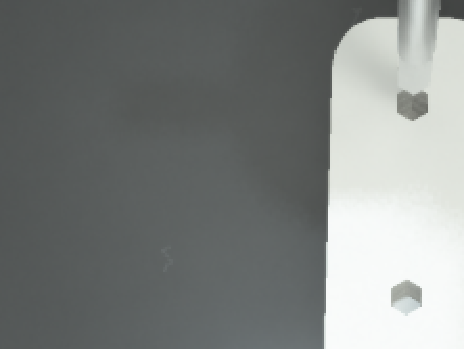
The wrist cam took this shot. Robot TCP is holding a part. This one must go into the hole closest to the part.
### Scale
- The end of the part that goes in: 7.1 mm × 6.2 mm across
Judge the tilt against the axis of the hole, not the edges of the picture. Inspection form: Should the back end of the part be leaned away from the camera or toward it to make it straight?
The back end should be leaned 2.1° away from the camera.
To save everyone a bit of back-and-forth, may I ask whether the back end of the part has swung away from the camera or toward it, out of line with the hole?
Toward
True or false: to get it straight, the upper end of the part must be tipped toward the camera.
False
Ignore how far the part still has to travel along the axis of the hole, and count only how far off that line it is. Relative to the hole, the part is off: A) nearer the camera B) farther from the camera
B
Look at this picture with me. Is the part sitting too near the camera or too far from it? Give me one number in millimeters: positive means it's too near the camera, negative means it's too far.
-1 mm
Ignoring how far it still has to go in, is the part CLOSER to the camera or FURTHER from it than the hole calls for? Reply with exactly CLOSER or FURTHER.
FURTHER
